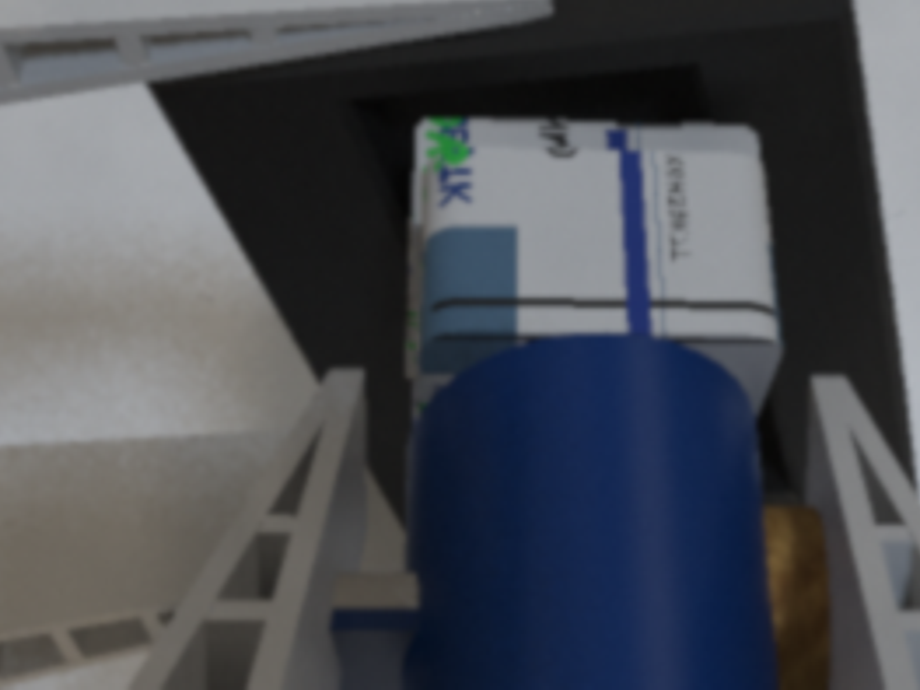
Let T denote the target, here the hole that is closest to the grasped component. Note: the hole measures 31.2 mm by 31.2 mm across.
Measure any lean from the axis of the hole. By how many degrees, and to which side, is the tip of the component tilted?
2.6° to the left
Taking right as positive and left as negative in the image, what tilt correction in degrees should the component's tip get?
2.6°
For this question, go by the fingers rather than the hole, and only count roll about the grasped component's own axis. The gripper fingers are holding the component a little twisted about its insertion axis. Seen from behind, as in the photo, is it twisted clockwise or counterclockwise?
Clockwise
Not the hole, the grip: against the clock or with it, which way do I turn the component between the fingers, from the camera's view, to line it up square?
against
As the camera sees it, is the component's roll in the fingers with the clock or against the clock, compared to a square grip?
with the clock
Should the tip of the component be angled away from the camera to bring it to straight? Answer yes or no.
yes
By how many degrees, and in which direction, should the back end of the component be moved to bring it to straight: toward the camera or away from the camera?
4.2°, toward the camera
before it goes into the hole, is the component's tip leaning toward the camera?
yes
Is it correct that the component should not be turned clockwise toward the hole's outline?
Yes
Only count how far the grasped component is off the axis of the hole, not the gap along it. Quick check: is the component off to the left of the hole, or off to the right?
It's off to the right.
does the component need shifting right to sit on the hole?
no
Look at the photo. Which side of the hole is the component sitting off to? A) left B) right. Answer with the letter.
B
